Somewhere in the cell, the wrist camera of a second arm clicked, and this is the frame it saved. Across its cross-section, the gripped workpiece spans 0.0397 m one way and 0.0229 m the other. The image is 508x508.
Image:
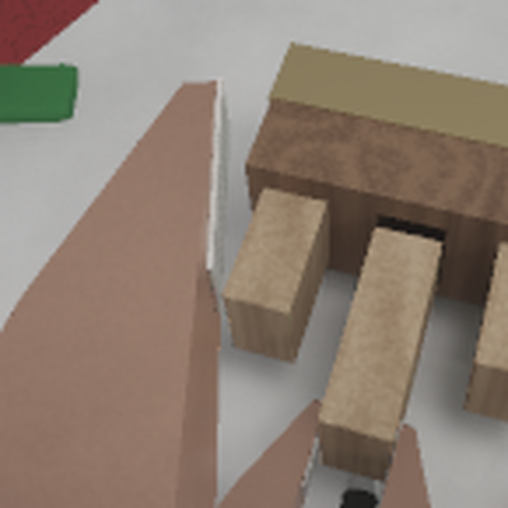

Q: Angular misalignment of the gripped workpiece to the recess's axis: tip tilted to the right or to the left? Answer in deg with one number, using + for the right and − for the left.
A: 0
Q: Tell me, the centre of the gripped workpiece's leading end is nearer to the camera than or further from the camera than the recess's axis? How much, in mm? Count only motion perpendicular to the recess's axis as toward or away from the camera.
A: Hard to tell from this view: probably between 4 mm nearer and 7 mm further. I'd look again from closer, or from another side.
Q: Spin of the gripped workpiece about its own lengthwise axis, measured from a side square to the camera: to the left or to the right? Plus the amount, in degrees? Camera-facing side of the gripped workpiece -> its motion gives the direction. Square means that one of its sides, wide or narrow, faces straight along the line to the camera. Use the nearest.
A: left, 5°
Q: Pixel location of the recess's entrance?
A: (408, 252)
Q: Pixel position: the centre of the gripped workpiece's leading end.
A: (406, 262)
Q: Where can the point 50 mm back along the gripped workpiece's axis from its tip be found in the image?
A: (370, 393)
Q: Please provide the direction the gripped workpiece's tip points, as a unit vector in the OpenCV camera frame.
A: [0.30, -0.77, 0.56]
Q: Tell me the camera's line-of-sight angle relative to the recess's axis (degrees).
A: 60°
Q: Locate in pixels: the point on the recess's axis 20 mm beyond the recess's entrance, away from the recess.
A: (395, 301)
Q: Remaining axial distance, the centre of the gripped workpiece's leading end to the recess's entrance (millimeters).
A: 4 mm
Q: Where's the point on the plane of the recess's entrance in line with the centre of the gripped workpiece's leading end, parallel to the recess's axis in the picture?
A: (409, 252)
